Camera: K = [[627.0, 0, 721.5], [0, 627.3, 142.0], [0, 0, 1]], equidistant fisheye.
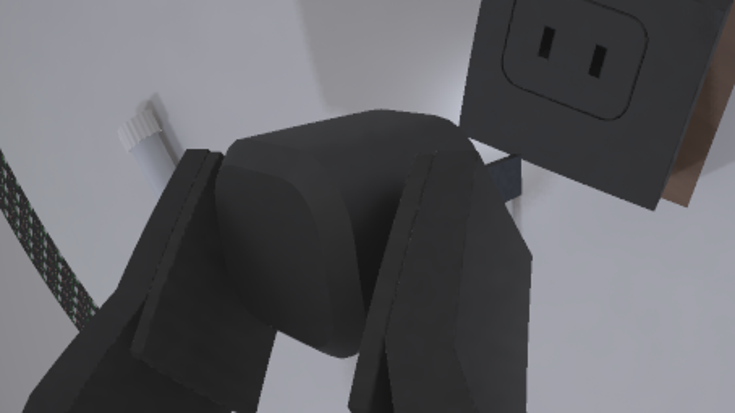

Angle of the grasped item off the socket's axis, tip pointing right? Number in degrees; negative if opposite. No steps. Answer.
7
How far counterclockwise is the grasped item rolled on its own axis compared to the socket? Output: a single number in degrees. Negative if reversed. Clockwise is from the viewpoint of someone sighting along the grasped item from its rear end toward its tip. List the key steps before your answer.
Across its tip, its midline runs from x=485, y=149 to x=486, y=187
Matched to the socket, that would run from x=490, y=151 to x=481, y=185
So it's rolled about 19° counterclockwise
Answer: 19
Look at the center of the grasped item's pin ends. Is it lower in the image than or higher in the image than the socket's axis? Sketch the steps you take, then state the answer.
Tip at x=486, y=168, socket at x=570, y=52
Gap along the axis ≈ 47.6 mm
Pushed straight in, it lands at x=582, y=75
Its miss has a component of 22.9 px down in the image
Scale that way ≈ 4.28 px/mm
Offset = 22.9 / 4.28 = 5.4 mm
Answer: lower
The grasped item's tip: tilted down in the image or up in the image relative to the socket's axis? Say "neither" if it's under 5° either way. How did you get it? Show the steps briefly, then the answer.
Tip at x=486, y=168
30 mm back along its center line: x=349, y=222
If it were straight, that would be at x=382, y=275
The difference has a component of 47.6 px up in the image
At about 7.2 px/mm, that's 47.6 / 7.2 = 6.6 mm
Its rear end leans asin(6.6 / 30) = 13° that way, so its tip points down in the image
Answer: down
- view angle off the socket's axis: 26°
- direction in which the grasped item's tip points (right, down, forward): [0.25, -0.18, 0.95]
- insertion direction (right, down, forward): [0.13, -0.40, 0.91]
